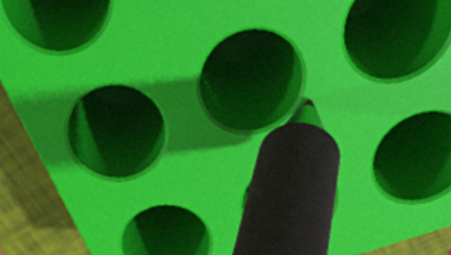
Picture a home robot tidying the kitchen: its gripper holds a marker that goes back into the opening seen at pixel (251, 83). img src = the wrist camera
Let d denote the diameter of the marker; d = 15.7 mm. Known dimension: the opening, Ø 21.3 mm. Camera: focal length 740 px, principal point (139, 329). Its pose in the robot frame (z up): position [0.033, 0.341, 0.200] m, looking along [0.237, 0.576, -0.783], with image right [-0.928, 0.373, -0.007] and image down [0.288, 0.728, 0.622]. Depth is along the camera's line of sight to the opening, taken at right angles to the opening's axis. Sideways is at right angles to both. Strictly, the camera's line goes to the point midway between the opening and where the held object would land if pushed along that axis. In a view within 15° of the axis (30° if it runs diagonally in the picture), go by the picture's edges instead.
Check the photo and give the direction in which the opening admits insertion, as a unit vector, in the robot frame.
[0.00, 0.00, -1.00]
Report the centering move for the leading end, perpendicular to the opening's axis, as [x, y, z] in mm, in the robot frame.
[10.1, -8.3, 0.0]
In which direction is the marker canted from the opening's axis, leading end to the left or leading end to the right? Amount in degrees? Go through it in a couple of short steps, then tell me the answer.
Leading end at (309, 102)
30 mm back along its center line: (291, 192)
If it were straight, that would be at (338, 167)
The difference has a component of 52.3 px to the left
At about 5.76 px/mm, that's 52.3 / 5.76 = 9.1 mm
Its back end leans asin(9.1 / 30) = 18° that way, so its leading end points to the right
Final answer: Right, 18°
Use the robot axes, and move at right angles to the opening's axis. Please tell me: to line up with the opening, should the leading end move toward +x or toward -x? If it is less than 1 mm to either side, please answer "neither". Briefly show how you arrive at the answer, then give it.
Move to the right ≈ -9.5 mm, along [-1.00, -0.08, 0.00]
Move further from the camera ≈ -9.1 mm, along [-0.08, 1.00, 0.00]
x: -9.5 × -1.0 + -9.1 × -0.08 = 10.2 mm
Final answer: +x
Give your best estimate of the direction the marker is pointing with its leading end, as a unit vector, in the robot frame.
[-0.30, -0.08, -0.95]
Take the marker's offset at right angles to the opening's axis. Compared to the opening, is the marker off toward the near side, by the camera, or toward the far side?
Toward the far side, 9.1 mm.
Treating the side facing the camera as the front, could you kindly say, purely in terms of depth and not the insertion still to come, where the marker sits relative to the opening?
Behind it
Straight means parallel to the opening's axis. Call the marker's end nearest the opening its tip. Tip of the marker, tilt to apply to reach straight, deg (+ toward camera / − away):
-4°
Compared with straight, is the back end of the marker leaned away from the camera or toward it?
Away from the camera
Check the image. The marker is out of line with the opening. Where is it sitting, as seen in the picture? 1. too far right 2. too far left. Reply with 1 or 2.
1
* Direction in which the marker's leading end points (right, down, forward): [0.25, -0.74, 0.63]
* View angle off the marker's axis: 32°
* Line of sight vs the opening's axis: 22°
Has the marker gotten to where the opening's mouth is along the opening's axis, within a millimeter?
Yes
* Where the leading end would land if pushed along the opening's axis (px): (309, 101)
